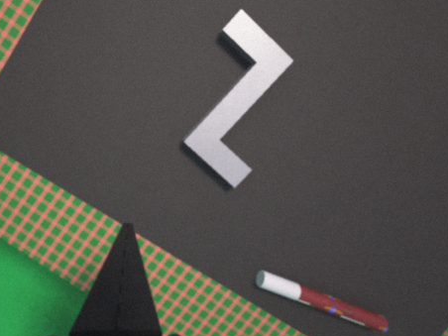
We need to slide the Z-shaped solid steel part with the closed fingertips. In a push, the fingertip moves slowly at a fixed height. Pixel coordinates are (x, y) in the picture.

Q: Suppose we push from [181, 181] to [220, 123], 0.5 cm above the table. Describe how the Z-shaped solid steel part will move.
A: It slides along with almost no turn.
